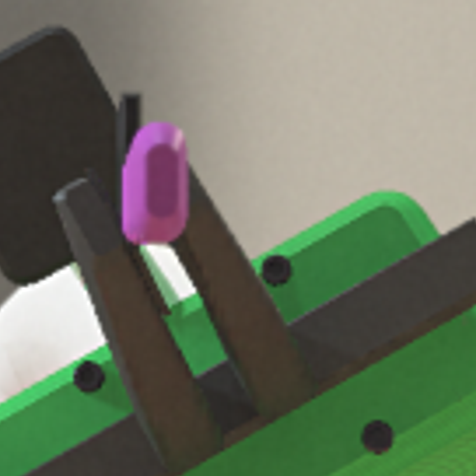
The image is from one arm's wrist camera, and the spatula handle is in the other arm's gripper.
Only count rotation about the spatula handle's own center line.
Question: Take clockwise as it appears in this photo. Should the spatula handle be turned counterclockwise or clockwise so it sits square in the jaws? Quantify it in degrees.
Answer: counterclockwise, 30 degrees
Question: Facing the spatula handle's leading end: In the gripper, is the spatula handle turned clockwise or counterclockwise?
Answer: clockwise
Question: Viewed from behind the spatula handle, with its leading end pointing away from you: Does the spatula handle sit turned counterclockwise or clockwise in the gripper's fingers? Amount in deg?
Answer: counterclockwise, 30 degrees
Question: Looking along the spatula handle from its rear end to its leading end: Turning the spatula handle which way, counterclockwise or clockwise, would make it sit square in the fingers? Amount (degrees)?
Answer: clockwise, 30 degrees
